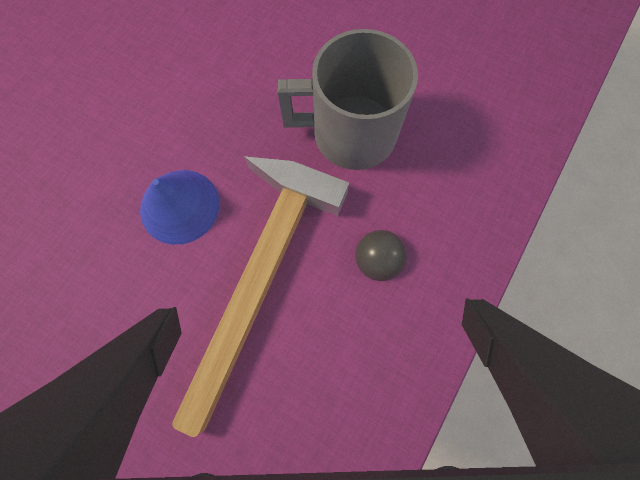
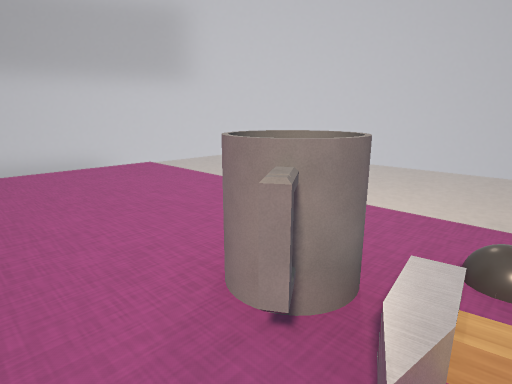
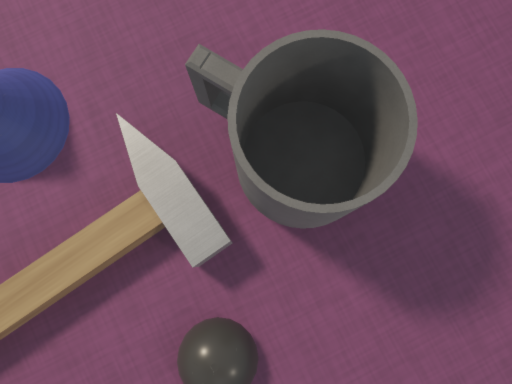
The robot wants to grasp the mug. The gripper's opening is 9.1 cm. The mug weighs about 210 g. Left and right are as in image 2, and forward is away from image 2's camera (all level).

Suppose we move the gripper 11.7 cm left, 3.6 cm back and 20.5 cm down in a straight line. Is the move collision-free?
No
